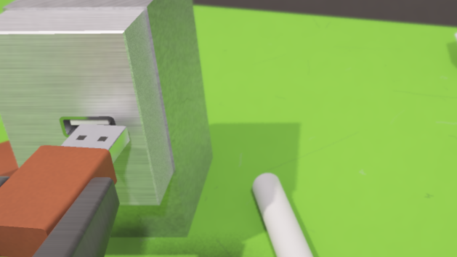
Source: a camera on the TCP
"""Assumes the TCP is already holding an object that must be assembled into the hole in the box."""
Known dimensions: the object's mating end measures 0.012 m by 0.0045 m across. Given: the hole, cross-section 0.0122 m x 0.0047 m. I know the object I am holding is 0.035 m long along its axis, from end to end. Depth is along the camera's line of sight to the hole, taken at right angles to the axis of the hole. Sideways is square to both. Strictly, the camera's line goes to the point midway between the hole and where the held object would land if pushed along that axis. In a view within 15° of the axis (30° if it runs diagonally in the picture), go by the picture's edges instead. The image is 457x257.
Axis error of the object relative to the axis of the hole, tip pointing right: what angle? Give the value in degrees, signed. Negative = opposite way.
3

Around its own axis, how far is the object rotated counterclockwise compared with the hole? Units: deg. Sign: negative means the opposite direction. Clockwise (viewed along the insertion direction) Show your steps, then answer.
Across its tip, its midline runs from (82, 130) to (128, 133)
Matched to the hole, that would run from (82, 130) to (128, 132)
So it's rolled about 1° clockwise
Final answer: -1

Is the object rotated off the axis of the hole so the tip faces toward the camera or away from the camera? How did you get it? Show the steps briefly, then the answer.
If it were straight, the object would be seen about 42° from end-on
It's seen about 45° from end-on
Its tail end leans 45 - 42 = 3° away from the camera, so its tip points toward the camera
Final answer: Toward

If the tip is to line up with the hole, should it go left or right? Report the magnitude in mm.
Left, 3.9 mm

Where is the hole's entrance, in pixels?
(88, 127)

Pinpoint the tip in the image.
(105, 131)

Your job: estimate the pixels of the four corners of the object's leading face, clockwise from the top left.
(80, 123), (127, 125), (130, 140), (84, 137)

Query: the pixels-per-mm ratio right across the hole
4.1

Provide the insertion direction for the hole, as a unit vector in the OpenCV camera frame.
[0.01, -0.44, 0.90]

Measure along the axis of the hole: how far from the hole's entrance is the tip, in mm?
2.0 mm

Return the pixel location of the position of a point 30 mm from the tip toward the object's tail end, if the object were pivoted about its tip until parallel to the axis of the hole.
(43, 221)

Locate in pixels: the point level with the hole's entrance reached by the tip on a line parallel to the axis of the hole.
(108, 127)

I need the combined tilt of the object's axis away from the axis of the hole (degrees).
5°
